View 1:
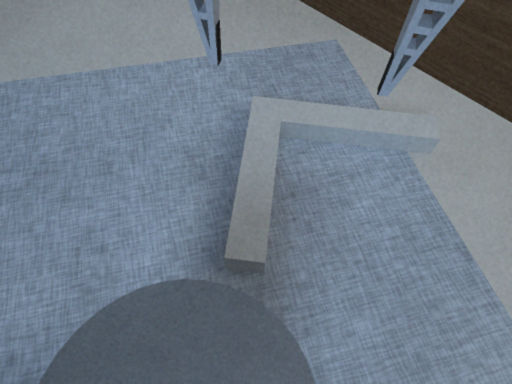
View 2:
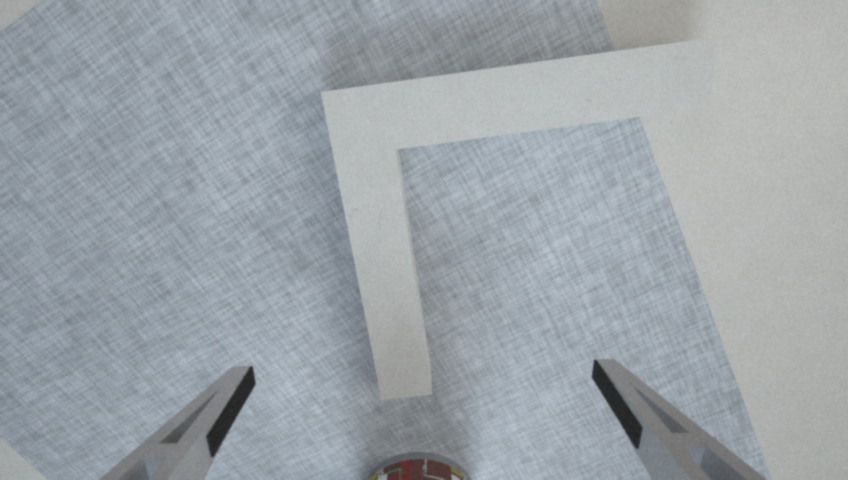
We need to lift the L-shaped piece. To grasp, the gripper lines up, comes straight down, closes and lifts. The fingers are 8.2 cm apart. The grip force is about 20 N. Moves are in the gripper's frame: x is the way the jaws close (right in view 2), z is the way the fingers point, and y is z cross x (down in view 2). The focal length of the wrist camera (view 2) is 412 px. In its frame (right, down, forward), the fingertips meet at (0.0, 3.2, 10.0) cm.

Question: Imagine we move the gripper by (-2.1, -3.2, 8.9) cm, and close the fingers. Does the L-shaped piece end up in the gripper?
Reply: Yes.

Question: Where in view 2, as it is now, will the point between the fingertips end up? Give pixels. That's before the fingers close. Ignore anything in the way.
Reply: (369, 178)

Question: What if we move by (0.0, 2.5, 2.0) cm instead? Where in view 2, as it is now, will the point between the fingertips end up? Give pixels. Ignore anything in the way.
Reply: (424, 398)
